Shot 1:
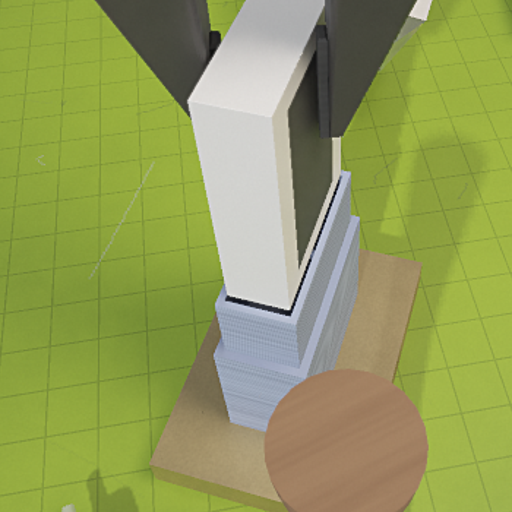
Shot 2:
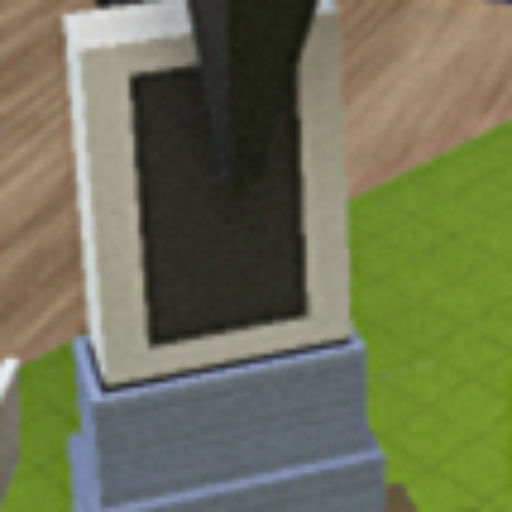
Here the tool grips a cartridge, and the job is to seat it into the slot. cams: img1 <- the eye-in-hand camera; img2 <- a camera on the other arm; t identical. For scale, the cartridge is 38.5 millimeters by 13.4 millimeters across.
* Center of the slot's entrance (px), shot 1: (287, 234)
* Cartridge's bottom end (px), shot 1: (287, 230)
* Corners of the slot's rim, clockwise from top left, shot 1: (284, 163), (342, 175), (290, 316), (224, 300)
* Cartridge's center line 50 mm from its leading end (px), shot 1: (272, 50)
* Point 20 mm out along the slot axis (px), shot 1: (282, 173)
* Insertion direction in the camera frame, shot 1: [0.00, 0.63, 0.77]
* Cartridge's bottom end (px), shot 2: (219, 337)
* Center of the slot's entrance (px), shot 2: (217, 343)
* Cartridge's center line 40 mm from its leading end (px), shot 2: (206, 102)
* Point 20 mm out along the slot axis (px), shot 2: (211, 227)
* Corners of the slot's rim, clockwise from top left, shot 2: (84, 342), (324, 295), (352, 344), (101, 394)
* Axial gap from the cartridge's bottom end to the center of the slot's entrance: 1 mm
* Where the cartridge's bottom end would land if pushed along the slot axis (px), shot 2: (220, 342)
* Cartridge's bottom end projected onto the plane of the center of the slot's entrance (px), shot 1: (287, 232)
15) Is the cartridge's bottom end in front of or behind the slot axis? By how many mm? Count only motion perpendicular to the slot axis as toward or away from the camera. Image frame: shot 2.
0 mm
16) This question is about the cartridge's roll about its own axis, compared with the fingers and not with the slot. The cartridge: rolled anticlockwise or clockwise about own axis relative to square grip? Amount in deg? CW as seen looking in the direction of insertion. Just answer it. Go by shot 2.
Clockwise, 21°
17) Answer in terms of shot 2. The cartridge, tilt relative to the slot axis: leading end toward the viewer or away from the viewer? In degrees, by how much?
0°
